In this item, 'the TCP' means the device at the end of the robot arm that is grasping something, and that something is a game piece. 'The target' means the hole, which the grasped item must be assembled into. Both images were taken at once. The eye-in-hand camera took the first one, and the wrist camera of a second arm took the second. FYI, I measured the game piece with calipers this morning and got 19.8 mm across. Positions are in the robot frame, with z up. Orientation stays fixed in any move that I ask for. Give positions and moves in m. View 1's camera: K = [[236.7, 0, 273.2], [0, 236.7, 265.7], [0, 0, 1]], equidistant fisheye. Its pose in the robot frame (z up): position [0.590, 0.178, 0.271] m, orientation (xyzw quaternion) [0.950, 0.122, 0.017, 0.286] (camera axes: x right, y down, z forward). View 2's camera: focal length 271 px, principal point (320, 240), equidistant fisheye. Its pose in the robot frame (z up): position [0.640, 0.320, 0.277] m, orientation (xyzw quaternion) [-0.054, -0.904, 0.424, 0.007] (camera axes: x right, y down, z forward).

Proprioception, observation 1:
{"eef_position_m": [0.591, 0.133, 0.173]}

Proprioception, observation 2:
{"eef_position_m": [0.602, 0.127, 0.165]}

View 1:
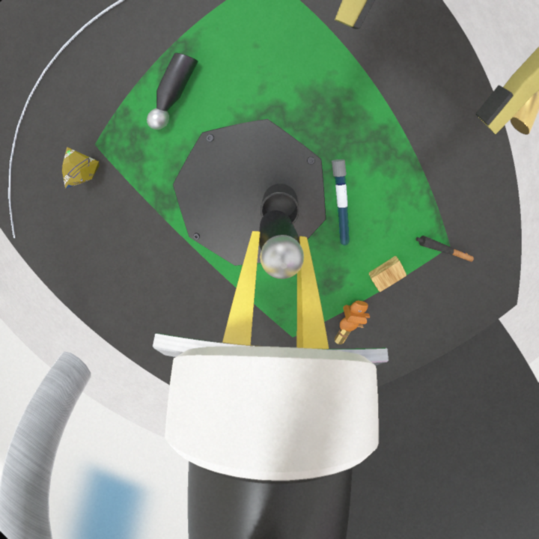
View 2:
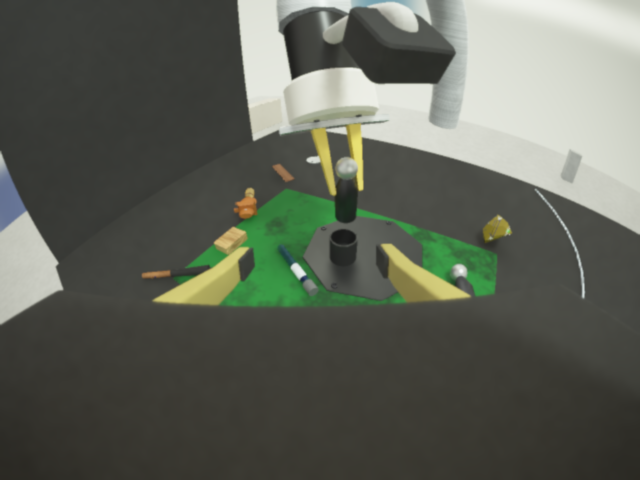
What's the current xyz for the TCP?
[0.602, 0.127, 0.165]

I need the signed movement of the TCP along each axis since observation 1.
[0.011, -0.006, -0.008]
